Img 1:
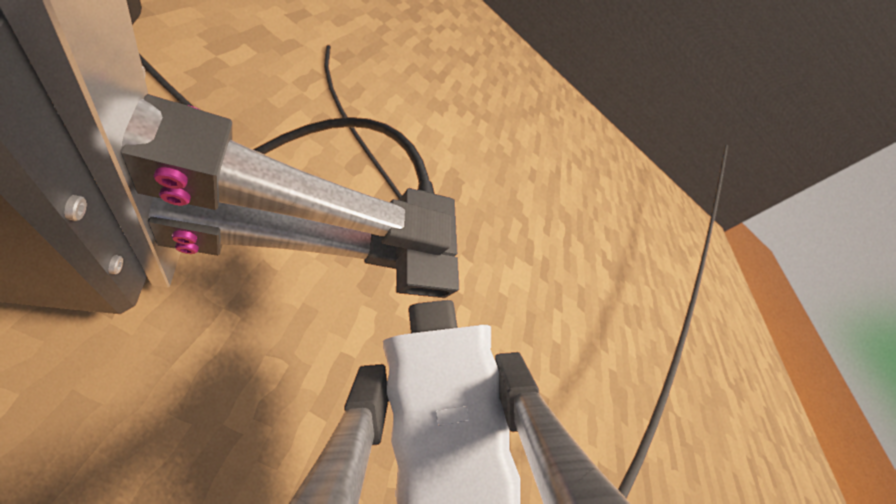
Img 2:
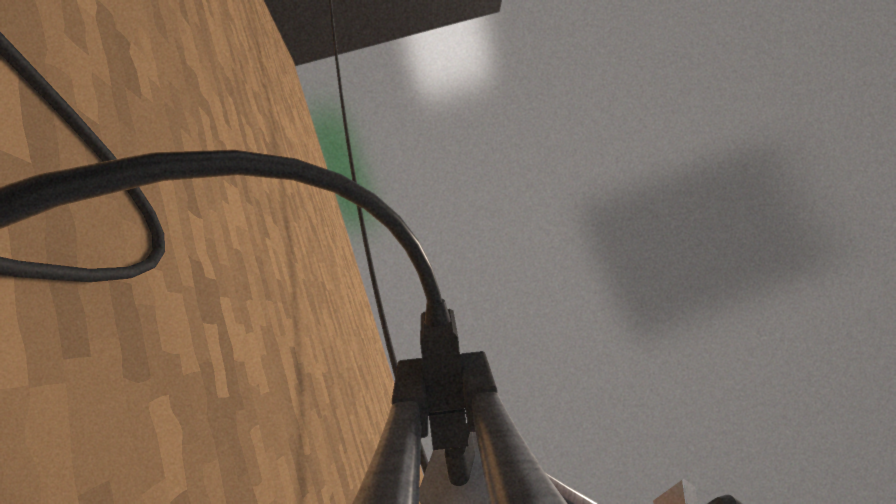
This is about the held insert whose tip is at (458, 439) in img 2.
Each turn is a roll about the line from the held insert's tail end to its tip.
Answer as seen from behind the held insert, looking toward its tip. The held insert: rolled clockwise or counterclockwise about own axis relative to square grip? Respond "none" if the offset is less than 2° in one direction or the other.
Clockwise
